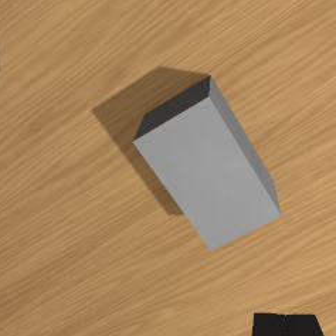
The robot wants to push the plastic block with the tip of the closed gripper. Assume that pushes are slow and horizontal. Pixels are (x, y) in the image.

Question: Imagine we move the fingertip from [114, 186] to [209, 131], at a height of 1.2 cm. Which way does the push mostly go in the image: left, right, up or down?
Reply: right

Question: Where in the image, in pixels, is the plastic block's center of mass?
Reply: [210, 163]

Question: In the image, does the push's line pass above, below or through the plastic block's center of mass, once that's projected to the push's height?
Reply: Above it

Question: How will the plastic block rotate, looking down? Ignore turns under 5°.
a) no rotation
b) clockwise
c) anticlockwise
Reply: b
